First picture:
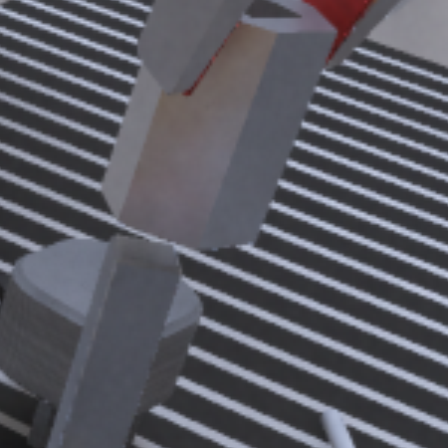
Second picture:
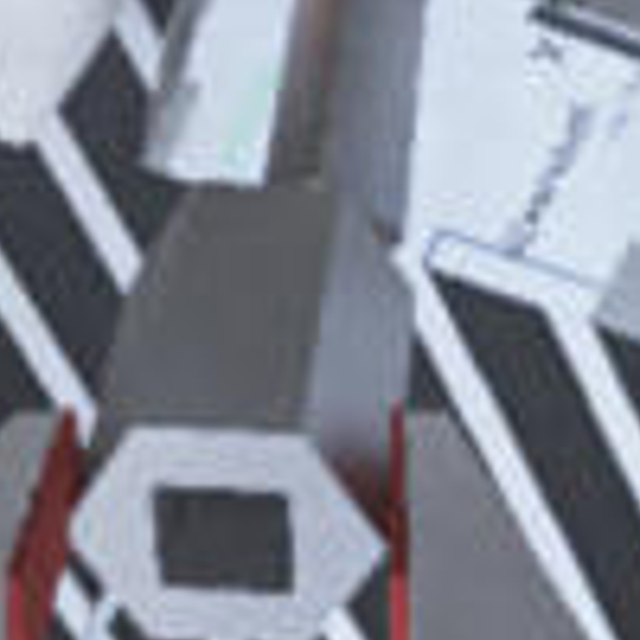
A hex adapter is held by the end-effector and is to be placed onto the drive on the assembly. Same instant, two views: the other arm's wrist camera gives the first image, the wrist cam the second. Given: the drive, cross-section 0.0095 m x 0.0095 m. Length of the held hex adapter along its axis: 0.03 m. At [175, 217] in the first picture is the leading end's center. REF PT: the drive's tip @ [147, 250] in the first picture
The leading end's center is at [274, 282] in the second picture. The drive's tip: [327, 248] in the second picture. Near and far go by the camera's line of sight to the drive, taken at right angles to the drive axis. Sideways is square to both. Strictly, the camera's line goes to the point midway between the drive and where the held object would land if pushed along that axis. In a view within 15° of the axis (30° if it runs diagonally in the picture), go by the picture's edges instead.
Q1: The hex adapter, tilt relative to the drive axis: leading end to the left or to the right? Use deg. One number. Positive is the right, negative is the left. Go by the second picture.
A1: +1.4
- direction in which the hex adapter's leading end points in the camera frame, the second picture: [0.10, -0.57, 0.82]
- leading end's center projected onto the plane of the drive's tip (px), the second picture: [279, 248]

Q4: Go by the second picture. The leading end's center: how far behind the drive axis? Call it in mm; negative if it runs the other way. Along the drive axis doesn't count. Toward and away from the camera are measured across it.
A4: +0.7
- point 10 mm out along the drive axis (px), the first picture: [168, 184]
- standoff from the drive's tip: 4.5 mm
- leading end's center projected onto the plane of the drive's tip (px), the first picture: [166, 247]
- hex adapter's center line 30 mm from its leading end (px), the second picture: [223, 538]
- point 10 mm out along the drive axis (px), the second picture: [317, 326]

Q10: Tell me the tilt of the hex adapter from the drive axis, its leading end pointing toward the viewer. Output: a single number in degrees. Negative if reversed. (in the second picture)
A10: -0.9

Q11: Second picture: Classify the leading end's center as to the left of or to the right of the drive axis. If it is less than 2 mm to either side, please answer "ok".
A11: left

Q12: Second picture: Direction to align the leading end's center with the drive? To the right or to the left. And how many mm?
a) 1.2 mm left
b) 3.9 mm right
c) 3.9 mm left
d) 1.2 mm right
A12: b
